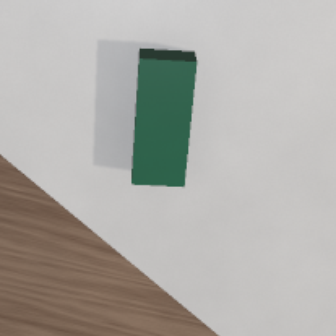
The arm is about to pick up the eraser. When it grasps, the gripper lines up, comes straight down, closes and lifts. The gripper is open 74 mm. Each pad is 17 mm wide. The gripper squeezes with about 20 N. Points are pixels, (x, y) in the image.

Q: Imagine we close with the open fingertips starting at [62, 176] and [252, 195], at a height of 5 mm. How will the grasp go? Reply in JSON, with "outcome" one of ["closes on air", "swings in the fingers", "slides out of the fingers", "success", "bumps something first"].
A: {"outcome": "success"}
